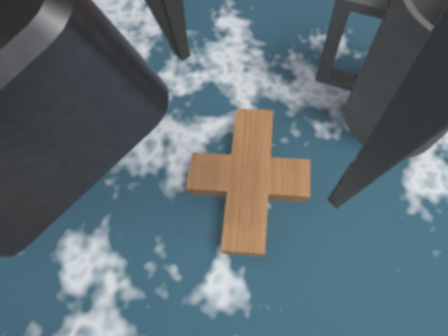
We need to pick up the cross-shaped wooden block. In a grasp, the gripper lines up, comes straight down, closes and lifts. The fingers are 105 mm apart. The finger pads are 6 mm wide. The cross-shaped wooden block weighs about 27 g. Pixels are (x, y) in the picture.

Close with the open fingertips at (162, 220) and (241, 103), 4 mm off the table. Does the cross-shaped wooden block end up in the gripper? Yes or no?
No
